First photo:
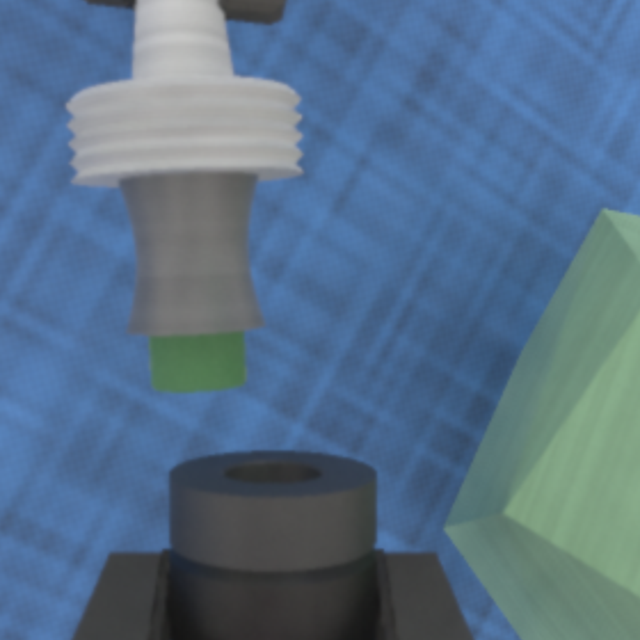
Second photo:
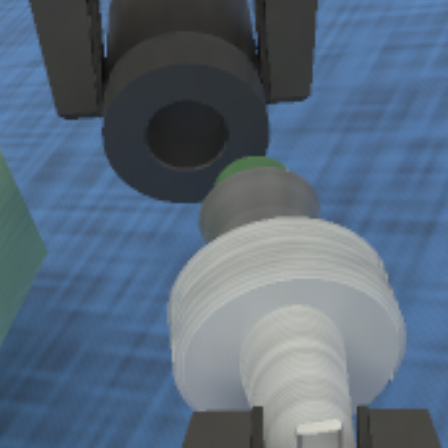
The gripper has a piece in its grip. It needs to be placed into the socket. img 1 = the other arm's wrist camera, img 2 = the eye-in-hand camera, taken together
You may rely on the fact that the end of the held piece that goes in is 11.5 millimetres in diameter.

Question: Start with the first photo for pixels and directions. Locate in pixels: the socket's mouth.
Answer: (272, 471)

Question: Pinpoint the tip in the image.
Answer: (199, 385)

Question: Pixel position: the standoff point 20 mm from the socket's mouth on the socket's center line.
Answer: (272, 302)

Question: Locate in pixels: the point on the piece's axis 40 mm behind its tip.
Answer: (181, 47)

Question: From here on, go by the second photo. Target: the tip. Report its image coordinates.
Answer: (253, 187)

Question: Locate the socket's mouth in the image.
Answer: (186, 136)

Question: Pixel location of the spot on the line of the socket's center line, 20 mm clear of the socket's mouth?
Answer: (191, 221)

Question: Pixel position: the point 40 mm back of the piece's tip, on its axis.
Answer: (300, 398)

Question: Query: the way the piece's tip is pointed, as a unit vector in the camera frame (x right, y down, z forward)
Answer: [-0.15, -0.56, 0.82]

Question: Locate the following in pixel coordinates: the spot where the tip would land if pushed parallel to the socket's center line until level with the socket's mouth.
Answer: (248, 149)

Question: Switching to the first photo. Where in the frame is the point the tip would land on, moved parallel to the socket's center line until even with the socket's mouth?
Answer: (199, 465)

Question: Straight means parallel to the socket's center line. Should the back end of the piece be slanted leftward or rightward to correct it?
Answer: It should be slanted rightward.

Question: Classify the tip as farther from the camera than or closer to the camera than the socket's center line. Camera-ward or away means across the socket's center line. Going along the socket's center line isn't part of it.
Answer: Farther

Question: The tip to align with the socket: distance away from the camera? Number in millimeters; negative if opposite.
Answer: -3.4

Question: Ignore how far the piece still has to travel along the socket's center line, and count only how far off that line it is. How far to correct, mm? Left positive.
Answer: -8.7 mm
